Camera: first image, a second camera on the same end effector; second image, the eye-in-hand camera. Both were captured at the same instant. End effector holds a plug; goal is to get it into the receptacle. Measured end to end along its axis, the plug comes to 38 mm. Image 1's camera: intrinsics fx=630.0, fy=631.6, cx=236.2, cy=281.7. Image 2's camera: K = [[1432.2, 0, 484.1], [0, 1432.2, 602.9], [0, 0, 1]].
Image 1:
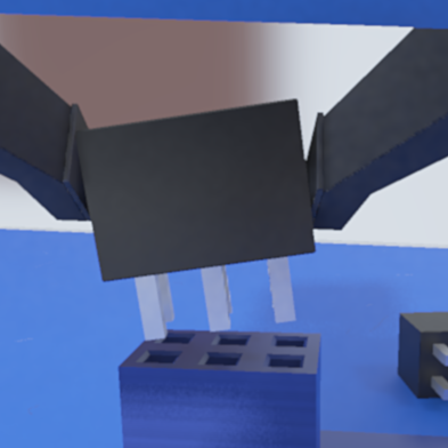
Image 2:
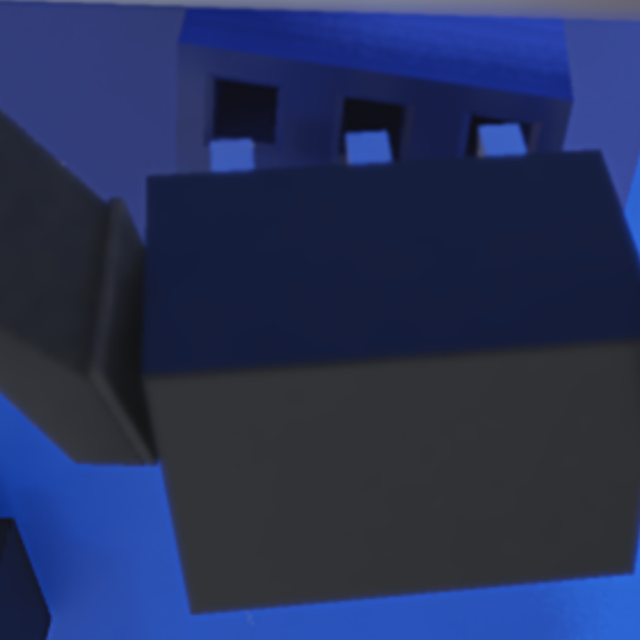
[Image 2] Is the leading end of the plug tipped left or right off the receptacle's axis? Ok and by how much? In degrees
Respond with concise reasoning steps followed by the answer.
Leading end at [369, 208]
30 mm back along its center line: [403, 418]
If it were straight, that would be at [357, 414]
The difference has a component of 45.8 px right
At about 12.58 px/mm, that's 45.8 / 12.58 = 3.6 mm
Its rear end leans asin(3.6 / 30) = 7° that way, so its leading end points left
Answer: left, 7 degrees
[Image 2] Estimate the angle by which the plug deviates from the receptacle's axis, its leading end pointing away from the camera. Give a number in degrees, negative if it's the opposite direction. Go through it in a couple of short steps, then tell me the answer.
Leading end at [369, 208]
30 mm back along its center line: [403, 418]
If it were straight, that would be at [357, 414]
The difference has a component of 3.0 px farther from the camera
At about 9.73 px/mm, that's 3.0 / 9.73 = 0.3 mm
Its rear end leans asin(0.3 / 30) = 1° that way, so its leading end points closer to the camera
Answer: -1
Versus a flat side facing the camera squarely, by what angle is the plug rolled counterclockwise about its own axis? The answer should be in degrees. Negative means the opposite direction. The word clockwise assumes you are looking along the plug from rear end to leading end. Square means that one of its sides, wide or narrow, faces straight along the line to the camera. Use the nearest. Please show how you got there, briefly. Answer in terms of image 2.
Across its leading end, its midline runs from [220, 217] to [514, 199]
Square to the camera, that would run from [223, 230] to [514, 186]
So it's rolled about 6° clockwise
Answer: -6
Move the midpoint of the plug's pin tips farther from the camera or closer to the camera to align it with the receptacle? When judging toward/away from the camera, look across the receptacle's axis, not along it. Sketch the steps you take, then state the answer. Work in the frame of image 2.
Image 2: leading end at [369, 208], receptacle at [365, 189]
Image 1: leading end at [221, 319], receptacle at [226, 348]
Let g be the gap along the axis, d the offset away from image 2's camera, and s the offset to the right in image 2
s ≈ 0.5 mm
In image 2 it looks 1.7 mm out along the axis: 0.52 g + 0.86 d = 1.7
In image 1 it looks 5.6 mm out along the axis: 0.95 g + 0.31 d + 0.04 s = 5.6
Solving: g = 6.5 mm, d = -2.0 mm
Answer: farther
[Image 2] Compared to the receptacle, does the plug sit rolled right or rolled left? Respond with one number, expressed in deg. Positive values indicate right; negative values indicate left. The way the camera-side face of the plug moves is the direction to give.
-8
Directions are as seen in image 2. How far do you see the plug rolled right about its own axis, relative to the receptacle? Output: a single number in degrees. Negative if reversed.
-8
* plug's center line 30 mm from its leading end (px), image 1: [198, 163]
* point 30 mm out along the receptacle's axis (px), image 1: [222, 196]
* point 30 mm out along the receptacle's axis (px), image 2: [353, 382]
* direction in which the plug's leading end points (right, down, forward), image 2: [-0.14, -0.74, 0.66]
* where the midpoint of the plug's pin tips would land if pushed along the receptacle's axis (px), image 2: [371, 172]
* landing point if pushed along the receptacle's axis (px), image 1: [222, 351]
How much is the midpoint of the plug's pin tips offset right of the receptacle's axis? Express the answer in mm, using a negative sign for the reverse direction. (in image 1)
-0.8
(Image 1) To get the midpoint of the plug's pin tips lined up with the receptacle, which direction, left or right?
right
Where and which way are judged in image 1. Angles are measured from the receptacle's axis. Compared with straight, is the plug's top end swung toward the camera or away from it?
The top end is swung away from the camera.
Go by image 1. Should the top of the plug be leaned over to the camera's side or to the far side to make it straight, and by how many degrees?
To the camera's side, 2 degrees.
